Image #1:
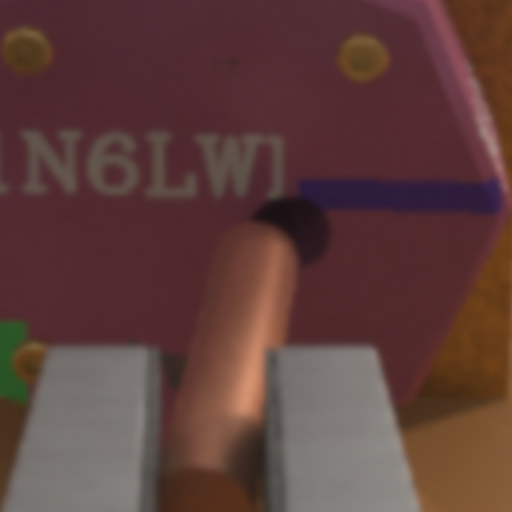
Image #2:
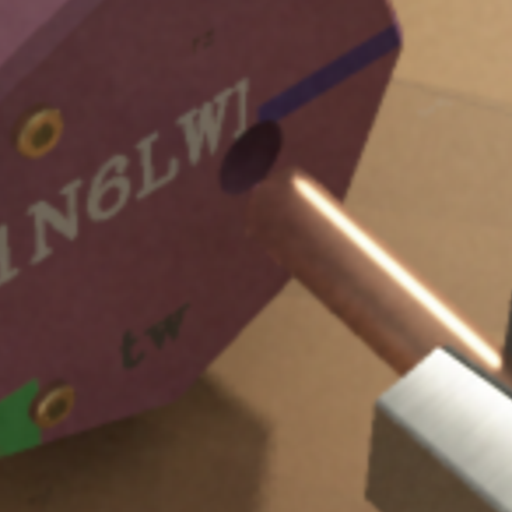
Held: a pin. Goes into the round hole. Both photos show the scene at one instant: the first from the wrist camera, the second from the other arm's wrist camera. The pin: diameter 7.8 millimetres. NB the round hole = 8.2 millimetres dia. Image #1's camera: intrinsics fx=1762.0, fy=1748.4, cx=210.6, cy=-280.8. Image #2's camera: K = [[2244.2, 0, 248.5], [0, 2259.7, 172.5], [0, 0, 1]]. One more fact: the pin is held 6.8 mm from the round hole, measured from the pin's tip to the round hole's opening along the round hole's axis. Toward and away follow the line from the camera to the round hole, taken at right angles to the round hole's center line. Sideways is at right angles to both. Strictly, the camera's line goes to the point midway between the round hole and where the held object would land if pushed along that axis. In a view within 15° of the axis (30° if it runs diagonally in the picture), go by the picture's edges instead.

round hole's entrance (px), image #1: (290, 232)
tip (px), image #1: (256, 259)
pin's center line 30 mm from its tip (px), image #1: (211, 465)
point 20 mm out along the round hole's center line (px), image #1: (289, 355)
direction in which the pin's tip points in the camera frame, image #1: [0.14, -0.24, 0.96]
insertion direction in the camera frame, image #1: [0.05, -0.26, 0.97]
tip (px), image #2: (276, 202)
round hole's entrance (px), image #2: (251, 158)
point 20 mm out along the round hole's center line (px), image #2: (402, 273)
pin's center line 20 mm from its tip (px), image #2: (418, 332)
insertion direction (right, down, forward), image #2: [-0.68, -0.52, 0.52]
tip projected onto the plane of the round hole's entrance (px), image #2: (226, 164)
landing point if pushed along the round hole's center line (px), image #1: (258, 221)
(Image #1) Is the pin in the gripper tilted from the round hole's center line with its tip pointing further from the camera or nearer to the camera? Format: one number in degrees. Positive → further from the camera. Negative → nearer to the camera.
0
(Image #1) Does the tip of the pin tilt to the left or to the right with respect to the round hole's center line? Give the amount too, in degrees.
right, 5 degrees
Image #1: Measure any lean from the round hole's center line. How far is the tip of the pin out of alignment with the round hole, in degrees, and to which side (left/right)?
5 degrees, right
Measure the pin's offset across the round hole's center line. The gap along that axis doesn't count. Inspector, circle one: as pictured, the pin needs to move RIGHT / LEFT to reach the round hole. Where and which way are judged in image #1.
Right
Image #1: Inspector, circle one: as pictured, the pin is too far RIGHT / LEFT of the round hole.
Left
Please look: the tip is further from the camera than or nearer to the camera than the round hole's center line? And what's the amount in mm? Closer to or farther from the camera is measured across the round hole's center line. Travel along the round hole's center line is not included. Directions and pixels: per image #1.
nearer, 1.1 mm
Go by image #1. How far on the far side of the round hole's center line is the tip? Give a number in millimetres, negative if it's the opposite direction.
-1.1
